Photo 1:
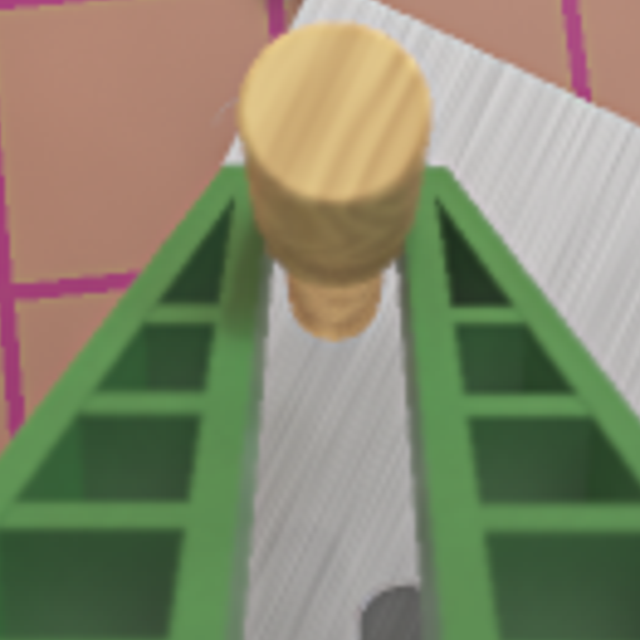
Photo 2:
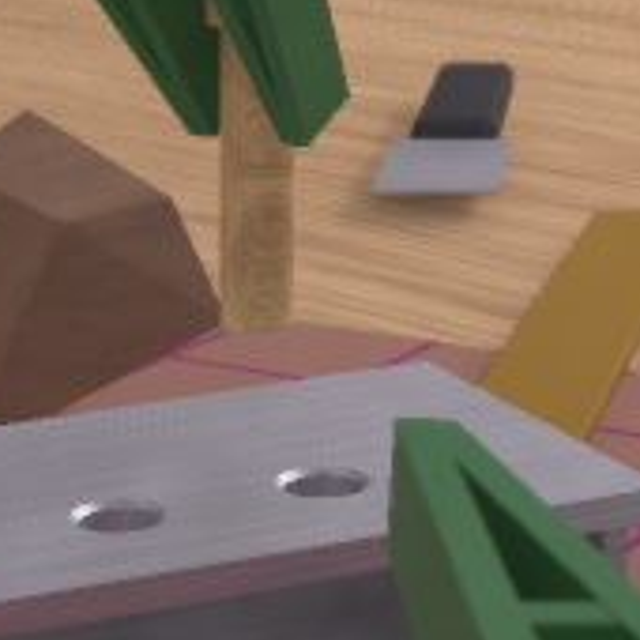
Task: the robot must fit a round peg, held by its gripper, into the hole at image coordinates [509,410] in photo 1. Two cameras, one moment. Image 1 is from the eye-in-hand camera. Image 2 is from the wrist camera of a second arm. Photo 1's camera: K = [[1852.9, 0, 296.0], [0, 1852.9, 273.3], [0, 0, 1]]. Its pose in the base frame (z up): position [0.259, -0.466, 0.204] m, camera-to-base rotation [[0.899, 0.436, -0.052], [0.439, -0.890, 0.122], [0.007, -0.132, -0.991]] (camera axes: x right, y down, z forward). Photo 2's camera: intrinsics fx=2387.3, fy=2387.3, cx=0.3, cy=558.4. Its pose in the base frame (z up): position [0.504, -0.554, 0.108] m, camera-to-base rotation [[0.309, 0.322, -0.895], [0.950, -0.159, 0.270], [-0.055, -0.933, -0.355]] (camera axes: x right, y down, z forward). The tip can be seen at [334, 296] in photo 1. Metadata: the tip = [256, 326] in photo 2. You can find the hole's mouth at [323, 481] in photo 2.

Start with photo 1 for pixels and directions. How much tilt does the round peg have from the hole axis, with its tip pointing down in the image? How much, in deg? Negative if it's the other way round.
+4

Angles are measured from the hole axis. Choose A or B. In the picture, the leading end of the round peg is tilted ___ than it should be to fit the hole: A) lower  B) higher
A

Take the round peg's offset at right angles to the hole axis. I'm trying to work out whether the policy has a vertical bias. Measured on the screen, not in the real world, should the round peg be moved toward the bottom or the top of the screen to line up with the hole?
Bottom

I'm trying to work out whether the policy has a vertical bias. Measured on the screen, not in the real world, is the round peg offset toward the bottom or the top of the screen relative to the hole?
Top
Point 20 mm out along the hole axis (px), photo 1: [537, 396]
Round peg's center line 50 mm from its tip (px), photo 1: [335, 158]
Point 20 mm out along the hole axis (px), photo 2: [322, 307]
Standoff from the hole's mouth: 12.9 mm
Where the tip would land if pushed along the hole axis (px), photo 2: [257, 430]
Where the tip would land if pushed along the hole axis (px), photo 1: [331, 312]

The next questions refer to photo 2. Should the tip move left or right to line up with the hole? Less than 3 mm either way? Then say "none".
Right

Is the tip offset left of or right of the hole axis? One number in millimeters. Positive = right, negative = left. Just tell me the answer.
-7.4
